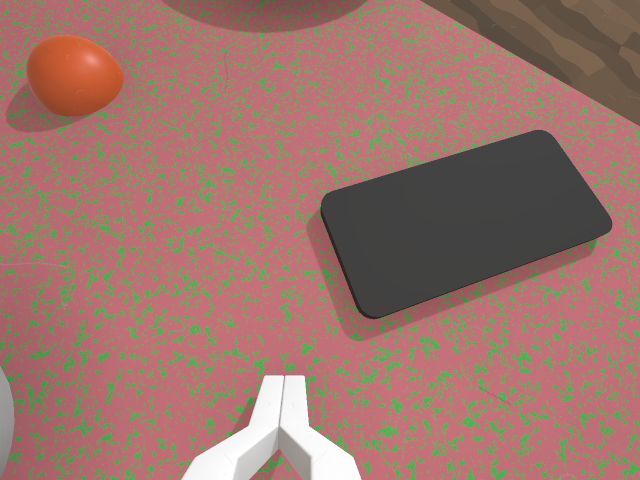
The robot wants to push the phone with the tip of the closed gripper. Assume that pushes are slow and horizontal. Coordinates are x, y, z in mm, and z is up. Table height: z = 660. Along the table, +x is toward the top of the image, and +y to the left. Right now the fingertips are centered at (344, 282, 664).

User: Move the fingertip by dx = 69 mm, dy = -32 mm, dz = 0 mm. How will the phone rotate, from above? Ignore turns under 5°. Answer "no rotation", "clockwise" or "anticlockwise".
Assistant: clockwise
